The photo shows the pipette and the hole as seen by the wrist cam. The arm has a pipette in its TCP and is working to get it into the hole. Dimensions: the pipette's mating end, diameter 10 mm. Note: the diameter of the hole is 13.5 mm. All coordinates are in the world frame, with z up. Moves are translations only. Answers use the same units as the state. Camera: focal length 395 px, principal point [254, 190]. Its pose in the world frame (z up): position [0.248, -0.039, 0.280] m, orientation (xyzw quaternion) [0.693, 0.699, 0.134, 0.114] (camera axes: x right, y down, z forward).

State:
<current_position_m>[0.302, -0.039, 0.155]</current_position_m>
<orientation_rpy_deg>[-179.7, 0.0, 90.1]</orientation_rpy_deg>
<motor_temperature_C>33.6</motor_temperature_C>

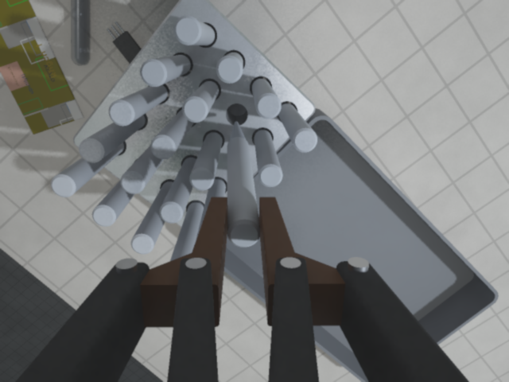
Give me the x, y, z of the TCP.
[0.302, -0.039, 0.155]
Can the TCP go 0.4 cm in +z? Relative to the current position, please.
[0.000, 0.000, 0.004]
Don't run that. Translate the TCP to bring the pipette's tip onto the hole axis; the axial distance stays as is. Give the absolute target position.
[0.300, -0.039, 0.155]
